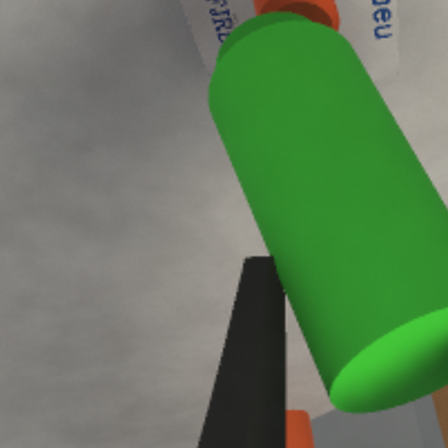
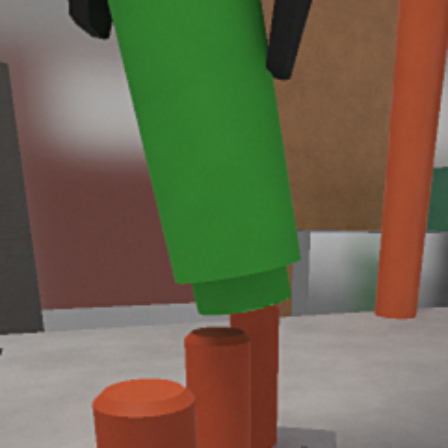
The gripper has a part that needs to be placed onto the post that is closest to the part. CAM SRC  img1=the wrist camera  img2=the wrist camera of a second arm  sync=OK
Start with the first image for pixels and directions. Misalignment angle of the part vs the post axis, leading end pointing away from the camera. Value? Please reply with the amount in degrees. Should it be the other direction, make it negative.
2

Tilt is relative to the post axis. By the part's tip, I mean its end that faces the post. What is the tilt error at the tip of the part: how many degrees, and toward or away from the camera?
2° away from the camera
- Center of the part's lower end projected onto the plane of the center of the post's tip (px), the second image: (245, 332)

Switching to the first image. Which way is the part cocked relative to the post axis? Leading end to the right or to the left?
Left
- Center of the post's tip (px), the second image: (217, 331)
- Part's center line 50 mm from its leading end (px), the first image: (356, 228)
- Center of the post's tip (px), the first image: (300, 30)

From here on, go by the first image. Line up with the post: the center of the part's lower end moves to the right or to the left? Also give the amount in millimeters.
Right, 7.7 mm

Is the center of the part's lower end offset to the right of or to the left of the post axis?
Left

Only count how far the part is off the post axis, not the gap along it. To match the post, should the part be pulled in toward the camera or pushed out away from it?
Pulled in

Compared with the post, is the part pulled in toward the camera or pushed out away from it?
Pushed out
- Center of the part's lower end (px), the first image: (273, 63)
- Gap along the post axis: 8.0 mm
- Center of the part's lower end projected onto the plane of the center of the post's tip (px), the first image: (268, 39)
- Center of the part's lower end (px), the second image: (244, 304)
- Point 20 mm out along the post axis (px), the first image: (315, 93)

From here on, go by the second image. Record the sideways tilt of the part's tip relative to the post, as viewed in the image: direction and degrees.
Right, 11°

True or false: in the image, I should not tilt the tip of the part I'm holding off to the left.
False
